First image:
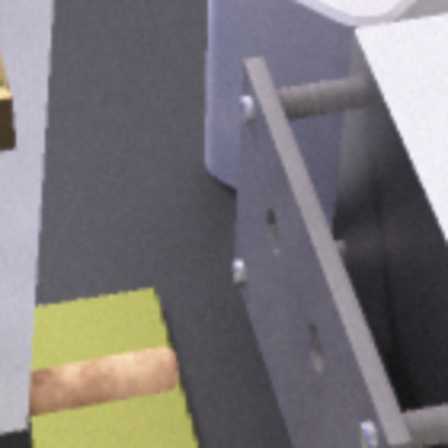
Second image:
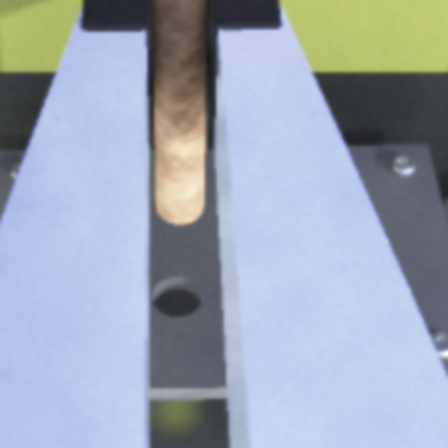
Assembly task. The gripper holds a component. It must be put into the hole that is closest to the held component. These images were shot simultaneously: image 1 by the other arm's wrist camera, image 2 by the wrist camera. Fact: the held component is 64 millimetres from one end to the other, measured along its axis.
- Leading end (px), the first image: (175,367)
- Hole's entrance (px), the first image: (315,347)
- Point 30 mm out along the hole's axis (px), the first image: (115,383)
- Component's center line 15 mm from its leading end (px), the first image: (74,385)
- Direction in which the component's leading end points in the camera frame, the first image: [0.98, -0.18, 0.11]
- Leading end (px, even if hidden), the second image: (179,210)
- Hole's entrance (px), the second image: (177,296)
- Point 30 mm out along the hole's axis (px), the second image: (177,162)
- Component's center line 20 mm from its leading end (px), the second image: (179,105)
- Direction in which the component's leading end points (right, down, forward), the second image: [0.02, 0.78, 0.62]
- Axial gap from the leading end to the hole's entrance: 21.0 mm
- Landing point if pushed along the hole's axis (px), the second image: (179,300)
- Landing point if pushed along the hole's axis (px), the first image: (315,342)
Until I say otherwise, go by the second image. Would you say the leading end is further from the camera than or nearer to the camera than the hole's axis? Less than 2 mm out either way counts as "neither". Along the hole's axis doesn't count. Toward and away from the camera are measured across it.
neither
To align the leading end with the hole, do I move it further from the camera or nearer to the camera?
Further
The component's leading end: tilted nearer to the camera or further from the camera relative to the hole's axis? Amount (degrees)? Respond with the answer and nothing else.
0 degrees
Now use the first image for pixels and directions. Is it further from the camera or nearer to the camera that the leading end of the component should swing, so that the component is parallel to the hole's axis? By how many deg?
0 degrees
